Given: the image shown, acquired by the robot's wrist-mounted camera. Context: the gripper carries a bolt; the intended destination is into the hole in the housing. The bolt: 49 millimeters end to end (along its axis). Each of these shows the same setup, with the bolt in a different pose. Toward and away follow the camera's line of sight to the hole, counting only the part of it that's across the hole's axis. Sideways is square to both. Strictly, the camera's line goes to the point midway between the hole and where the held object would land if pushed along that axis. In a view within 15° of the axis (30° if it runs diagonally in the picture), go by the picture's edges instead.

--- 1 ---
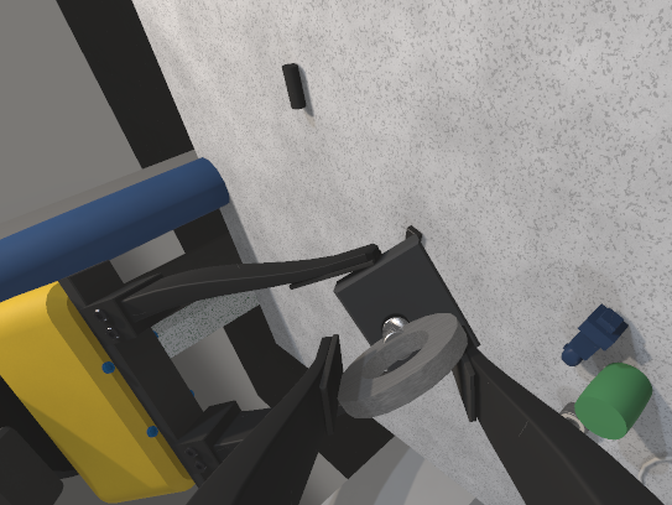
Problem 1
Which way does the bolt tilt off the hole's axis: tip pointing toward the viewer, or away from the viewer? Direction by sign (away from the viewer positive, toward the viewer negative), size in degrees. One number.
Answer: 2

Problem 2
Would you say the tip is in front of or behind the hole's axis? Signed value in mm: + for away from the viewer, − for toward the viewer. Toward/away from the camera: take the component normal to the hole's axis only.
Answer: -2.2

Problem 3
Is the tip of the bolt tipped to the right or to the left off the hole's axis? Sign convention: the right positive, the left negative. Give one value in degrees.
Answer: 0
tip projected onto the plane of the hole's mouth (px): (395, 322)

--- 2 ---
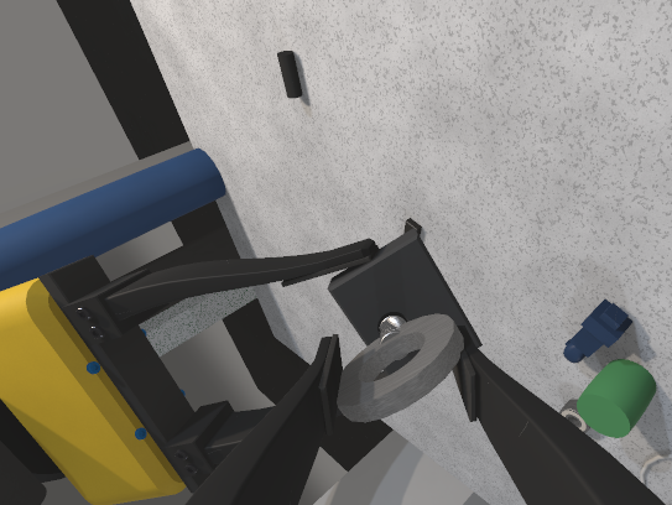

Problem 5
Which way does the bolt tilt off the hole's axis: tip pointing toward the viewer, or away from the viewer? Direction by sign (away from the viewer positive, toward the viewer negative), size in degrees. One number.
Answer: 0

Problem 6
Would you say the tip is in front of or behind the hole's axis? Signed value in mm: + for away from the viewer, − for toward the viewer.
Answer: 0.0

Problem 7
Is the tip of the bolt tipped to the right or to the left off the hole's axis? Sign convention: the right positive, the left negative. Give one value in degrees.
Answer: 0
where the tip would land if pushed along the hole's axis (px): (393, 327)

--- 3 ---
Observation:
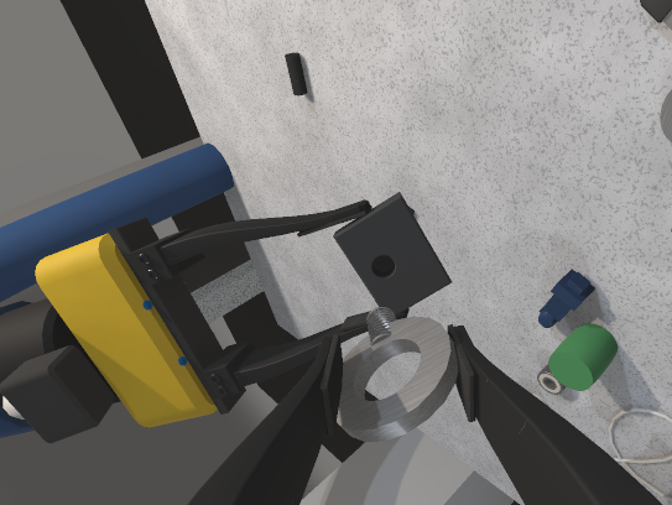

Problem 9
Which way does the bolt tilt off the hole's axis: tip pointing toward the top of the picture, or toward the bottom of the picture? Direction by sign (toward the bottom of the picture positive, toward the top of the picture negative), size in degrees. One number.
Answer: -15

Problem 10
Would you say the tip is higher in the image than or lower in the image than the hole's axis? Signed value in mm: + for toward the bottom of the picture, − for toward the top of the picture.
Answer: 4.6

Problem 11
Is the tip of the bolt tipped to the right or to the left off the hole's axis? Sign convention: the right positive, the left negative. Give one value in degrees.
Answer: -6
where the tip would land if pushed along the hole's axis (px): (380, 276)

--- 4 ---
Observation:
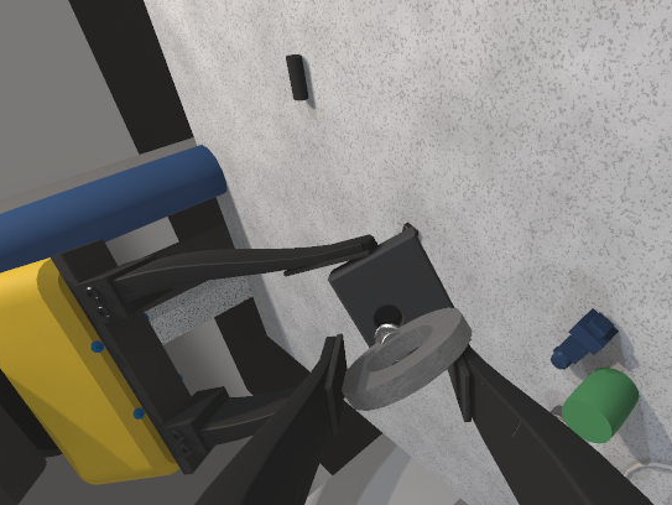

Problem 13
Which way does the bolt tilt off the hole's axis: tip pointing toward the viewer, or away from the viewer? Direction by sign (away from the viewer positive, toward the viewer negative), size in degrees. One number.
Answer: 9

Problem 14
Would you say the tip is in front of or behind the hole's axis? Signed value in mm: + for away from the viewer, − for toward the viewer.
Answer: 2.8

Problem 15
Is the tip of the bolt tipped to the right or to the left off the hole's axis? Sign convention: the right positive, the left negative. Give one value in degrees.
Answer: -9
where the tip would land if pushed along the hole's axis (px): (387, 326)

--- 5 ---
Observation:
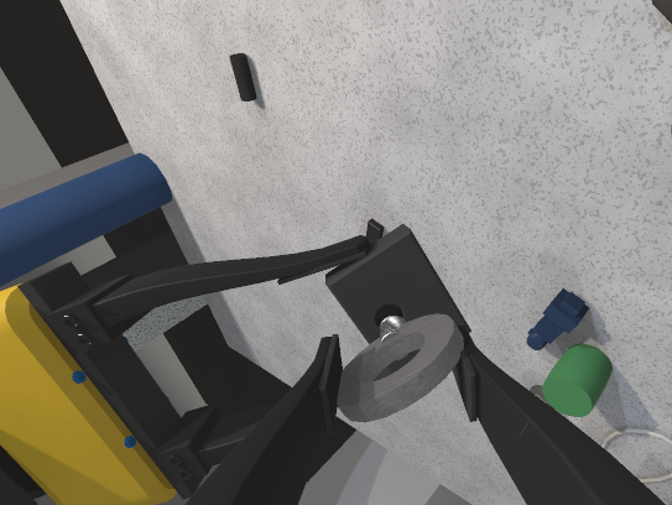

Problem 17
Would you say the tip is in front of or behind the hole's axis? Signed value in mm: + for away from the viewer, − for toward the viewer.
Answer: 0.0

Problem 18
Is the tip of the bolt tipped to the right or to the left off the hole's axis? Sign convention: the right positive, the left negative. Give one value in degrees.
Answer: 7
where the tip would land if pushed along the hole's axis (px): (389, 318)

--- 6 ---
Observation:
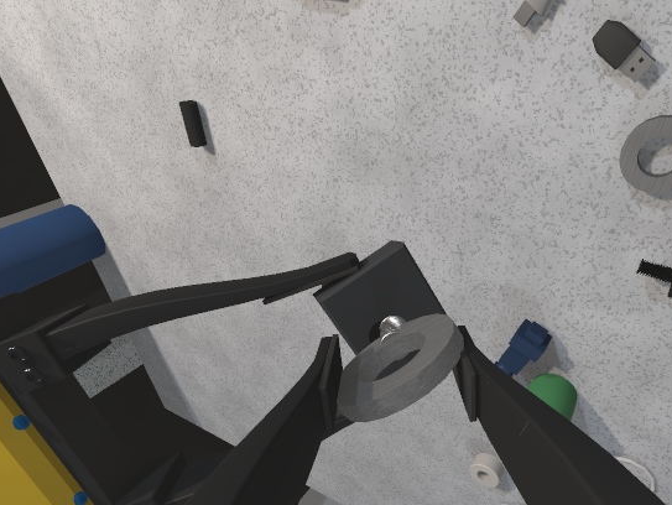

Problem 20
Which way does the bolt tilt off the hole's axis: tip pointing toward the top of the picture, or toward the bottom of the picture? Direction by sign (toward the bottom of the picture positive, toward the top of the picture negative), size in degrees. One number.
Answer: -7

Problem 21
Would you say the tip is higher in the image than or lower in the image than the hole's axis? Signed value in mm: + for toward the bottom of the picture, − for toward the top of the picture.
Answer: -2.9

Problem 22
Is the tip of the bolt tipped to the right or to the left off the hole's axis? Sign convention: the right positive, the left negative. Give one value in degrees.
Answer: 14
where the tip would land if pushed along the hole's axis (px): (391, 326)
